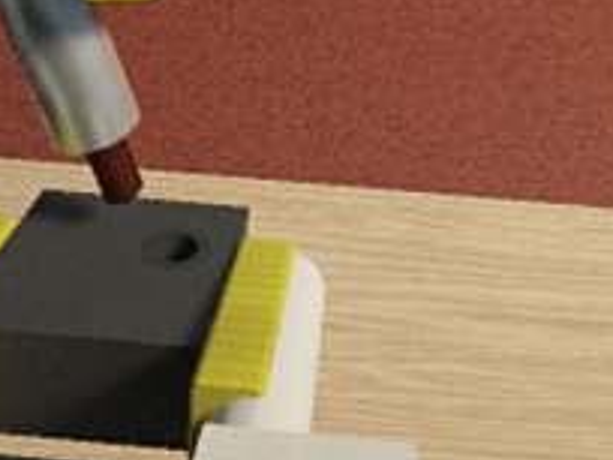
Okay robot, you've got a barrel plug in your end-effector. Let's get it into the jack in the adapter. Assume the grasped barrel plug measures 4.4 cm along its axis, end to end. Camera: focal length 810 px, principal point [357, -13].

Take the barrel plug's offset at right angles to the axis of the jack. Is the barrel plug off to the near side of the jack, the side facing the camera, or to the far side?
far

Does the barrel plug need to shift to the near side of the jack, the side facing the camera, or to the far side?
near

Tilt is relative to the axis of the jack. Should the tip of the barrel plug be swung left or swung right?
It should be swung left.

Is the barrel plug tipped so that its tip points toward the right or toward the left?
Its tip points toward the right.

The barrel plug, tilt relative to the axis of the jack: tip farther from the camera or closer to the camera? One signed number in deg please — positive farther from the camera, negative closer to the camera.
0

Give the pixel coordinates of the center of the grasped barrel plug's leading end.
[125, 195]

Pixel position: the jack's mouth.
[175, 248]

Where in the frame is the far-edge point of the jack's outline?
[175, 234]

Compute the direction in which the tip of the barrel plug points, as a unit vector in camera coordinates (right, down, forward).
[0.22, 0.90, 0.38]

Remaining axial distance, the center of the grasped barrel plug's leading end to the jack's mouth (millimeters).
5 mm

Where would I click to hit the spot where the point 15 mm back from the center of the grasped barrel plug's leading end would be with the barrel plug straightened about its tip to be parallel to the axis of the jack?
[124, 96]
